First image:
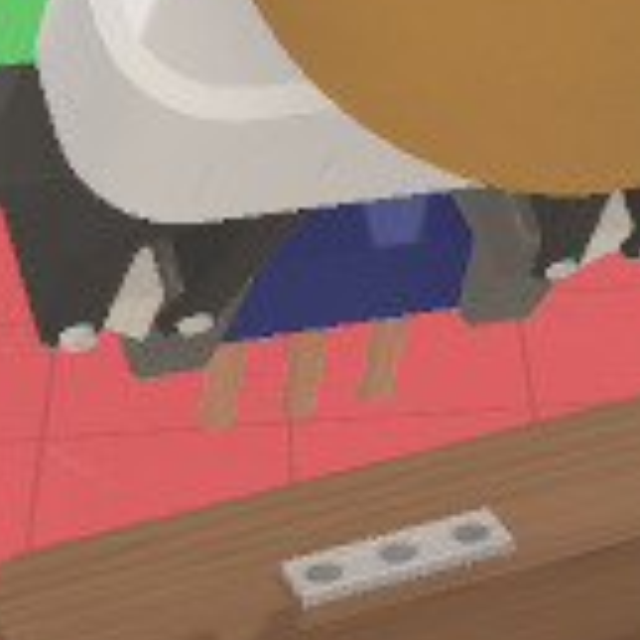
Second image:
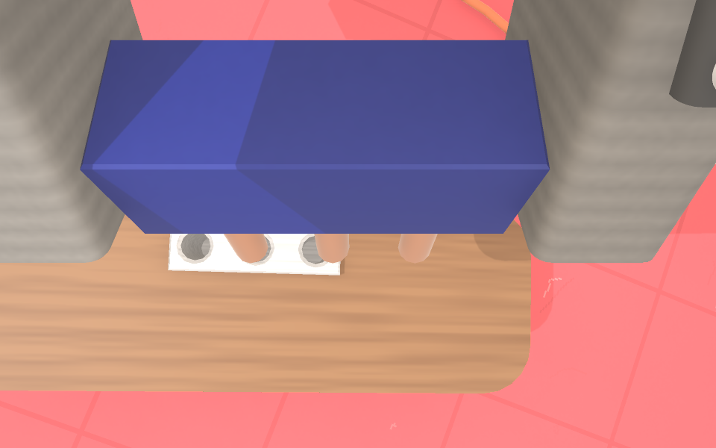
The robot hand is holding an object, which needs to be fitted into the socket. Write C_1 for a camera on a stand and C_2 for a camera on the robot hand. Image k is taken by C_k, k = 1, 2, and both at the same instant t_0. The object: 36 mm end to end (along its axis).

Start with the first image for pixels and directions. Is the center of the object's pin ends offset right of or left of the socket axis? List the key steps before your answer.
Leading end at (296, 405), socket at (397, 549)
Gap along the axis ≈ 28.8 mm
Pushed straight in, it lands at (311, 571)
Its miss has a component of 87.9 px left
Scale that way ≈ 6.71 px/mm
Offset = 87.9 / 6.71 = 13.1 mm
Final answer: Left
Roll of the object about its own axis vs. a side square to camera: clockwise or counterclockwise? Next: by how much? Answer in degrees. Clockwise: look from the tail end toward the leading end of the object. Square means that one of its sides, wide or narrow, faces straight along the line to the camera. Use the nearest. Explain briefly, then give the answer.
Across its leading end, its midline runs from (202, 421) to (387, 390)
Square to the camera, that would run from (197, 386) to (393, 424)
So it's rolled about 28° counterclockwise
Final answer: Counterclockwise, 28°
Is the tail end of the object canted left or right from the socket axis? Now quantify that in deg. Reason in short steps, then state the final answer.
Leading end at (296, 405)
30 mm back along its center line: (325, 252)
If it were straight, that would be at (279, 218)
The difference has a component of 43.8 px right
At about 7.35 px/mm, that's 43.8 / 7.35 = 6.0 mm
Its tail end leans asin(6.0 / 30) = 12° that way, so its leading end points left
Final answer: Right, 12°
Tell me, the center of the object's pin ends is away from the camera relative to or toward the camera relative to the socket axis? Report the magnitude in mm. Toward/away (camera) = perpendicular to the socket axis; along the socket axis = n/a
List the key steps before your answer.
Leading end at (296, 405), socket at (397, 549)
Gap along the axis ≈ 28.8 mm
Pushed straight in, it lands at (311, 571)
Its miss has a component of 15.0 px toward the camera
Scale that way ≈ 3.65 px/mm
Offset = 15.0 / 3.65 = 4.1 mm
Final answer: Toward, 4.1 mm
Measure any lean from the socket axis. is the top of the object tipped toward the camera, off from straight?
yes
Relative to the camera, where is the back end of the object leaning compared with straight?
Toward the camera
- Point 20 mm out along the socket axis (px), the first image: (389, 436)
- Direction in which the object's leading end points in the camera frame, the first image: [-0.24, 0.67, 0.70]
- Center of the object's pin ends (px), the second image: (333, 247)
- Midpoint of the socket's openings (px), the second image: (256, 247)
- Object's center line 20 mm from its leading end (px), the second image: (326, 186)
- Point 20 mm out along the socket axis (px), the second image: (245, 244)
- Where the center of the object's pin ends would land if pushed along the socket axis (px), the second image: (324, 251)
